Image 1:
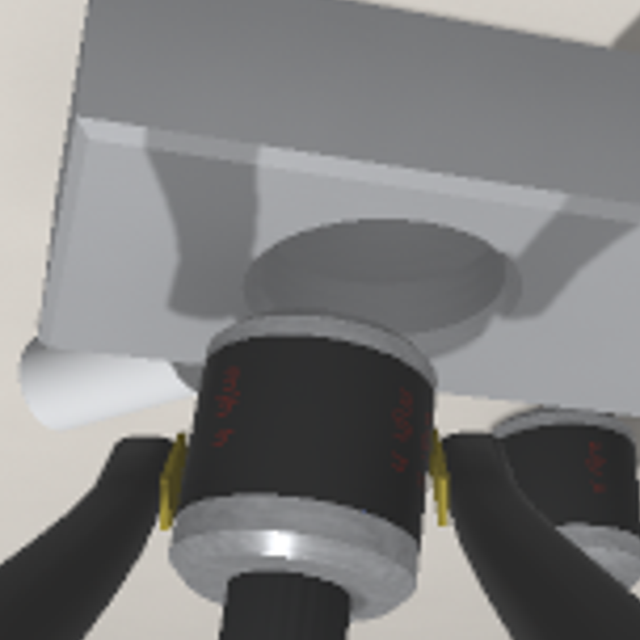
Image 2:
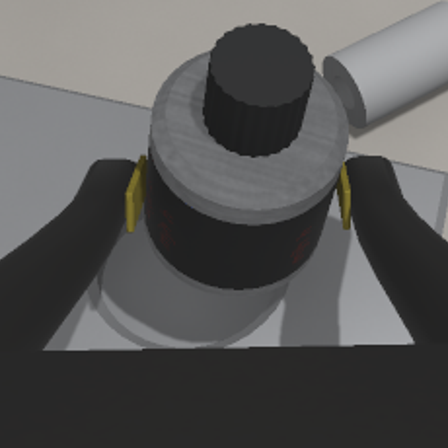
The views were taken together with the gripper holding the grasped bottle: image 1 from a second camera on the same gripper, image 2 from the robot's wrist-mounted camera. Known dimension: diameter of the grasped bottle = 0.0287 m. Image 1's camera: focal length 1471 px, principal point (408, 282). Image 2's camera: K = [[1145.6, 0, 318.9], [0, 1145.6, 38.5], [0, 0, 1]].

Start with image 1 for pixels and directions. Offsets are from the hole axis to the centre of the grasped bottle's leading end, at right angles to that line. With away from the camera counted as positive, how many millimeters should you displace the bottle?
-1.4 mm
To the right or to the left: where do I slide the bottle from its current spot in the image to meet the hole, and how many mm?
To the right, 7.3 mm
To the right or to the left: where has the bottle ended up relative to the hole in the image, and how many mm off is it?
To the left, 7.3 mm
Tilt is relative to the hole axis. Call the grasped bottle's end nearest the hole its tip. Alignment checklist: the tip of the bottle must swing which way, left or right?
left
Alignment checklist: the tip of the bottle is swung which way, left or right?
right
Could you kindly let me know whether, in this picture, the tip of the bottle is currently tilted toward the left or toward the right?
The tip is tilted toward the right.
